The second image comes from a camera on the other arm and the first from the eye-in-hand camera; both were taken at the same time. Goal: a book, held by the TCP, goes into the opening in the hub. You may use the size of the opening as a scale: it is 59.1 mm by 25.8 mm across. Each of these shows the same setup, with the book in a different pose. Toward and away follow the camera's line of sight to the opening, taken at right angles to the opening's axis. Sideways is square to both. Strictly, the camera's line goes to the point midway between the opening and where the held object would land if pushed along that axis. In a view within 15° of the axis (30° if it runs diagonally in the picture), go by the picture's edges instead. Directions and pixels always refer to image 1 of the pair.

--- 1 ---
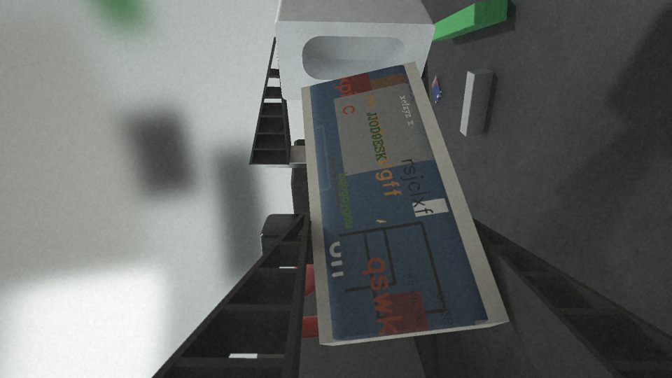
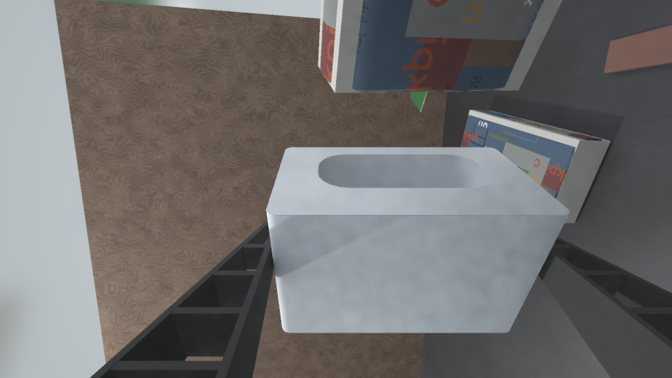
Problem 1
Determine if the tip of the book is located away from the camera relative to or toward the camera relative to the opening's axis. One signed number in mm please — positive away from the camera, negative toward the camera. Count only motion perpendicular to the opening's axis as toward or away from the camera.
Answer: 0.6
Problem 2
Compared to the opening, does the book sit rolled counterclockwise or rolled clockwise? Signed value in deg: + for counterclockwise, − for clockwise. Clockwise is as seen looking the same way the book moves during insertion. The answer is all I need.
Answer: 14
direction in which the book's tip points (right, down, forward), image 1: [-0.10, -0.87, 0.49]
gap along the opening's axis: 30.8 mm

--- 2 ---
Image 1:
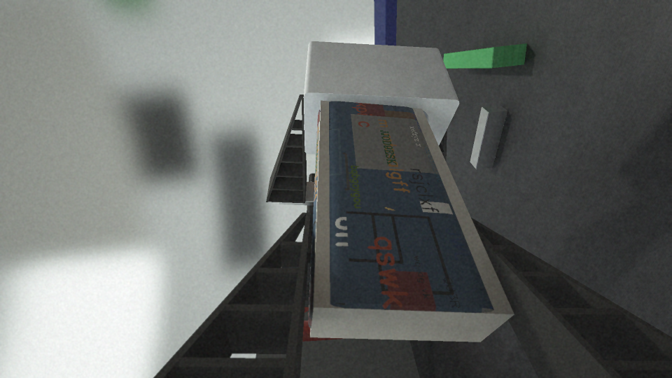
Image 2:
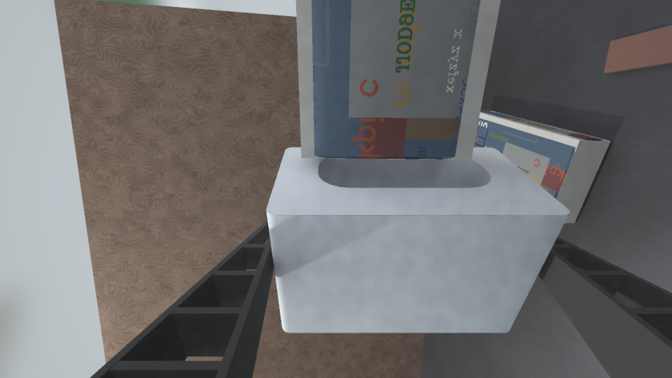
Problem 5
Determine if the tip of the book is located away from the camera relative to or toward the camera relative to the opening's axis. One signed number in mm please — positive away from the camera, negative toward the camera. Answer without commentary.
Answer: -7.4
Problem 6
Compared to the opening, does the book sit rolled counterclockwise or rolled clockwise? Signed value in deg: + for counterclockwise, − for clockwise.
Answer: -2
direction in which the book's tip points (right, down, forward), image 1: [-0.01, -0.70, 0.71]
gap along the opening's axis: 4.5 mm

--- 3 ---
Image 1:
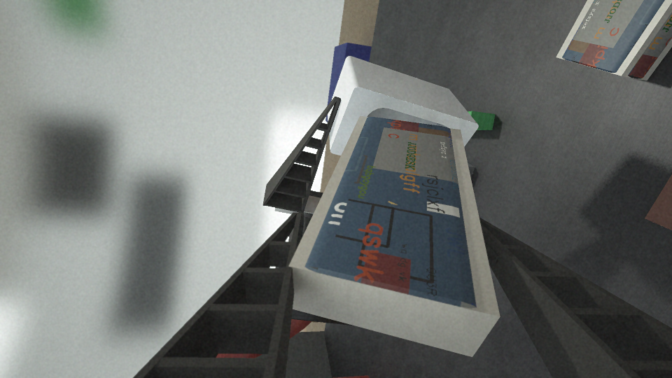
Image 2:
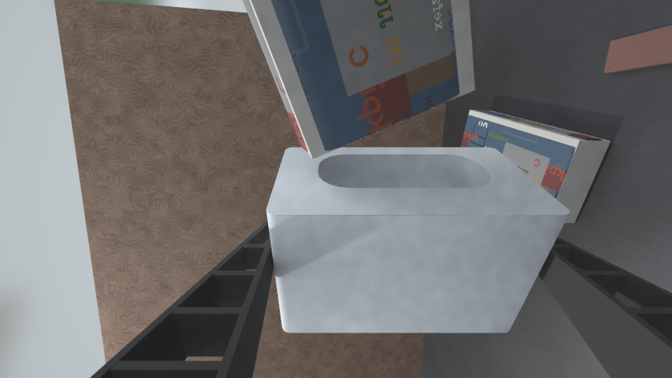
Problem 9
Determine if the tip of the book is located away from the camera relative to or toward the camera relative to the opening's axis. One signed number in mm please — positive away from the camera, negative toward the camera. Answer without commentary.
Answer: -9.4
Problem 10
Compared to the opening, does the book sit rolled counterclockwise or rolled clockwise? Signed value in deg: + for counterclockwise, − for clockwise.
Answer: 17
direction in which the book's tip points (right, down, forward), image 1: [0.25, -0.57, 0.78]
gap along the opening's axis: 17.3 mm

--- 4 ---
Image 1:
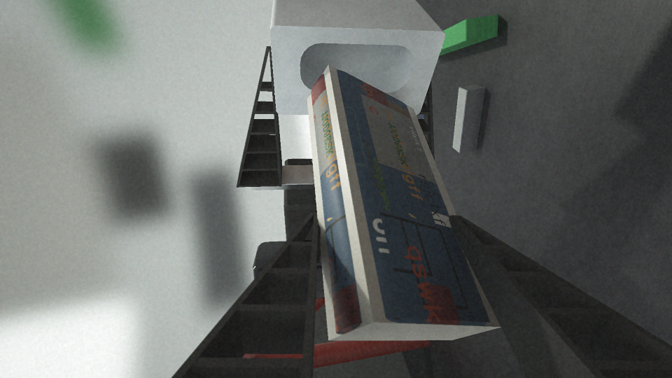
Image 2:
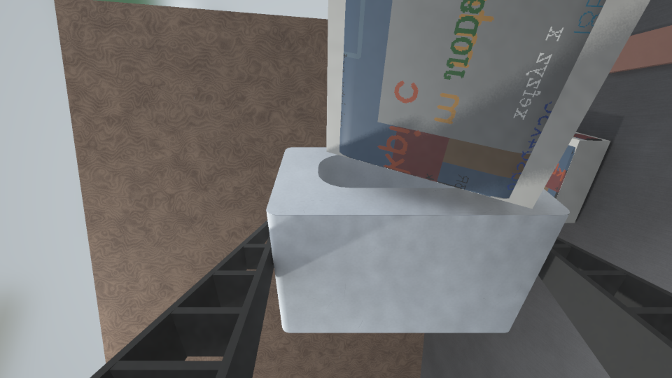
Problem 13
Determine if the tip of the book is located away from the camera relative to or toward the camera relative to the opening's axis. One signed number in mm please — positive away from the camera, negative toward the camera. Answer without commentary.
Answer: 13.3
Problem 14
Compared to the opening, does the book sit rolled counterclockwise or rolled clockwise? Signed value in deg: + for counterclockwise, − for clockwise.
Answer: -28
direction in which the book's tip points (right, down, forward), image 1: [-0.10, -0.81, 0.58]
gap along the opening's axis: 10.4 mm

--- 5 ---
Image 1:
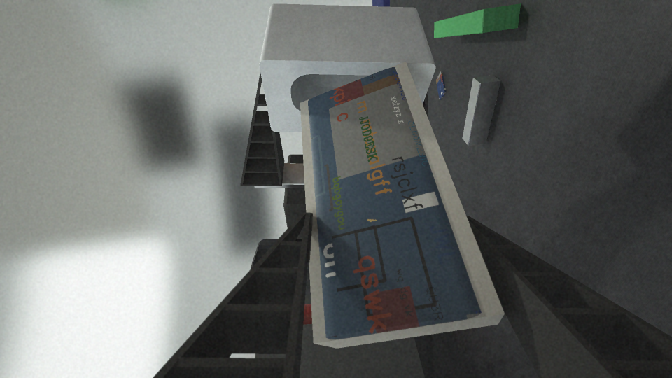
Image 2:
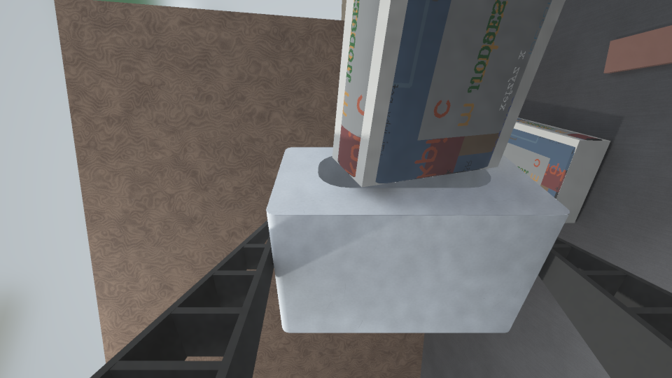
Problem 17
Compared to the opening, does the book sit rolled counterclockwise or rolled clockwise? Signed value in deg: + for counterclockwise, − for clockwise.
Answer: 23
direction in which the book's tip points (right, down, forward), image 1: [-0.09, -0.83, 0.55]
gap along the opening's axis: 2.6 mm
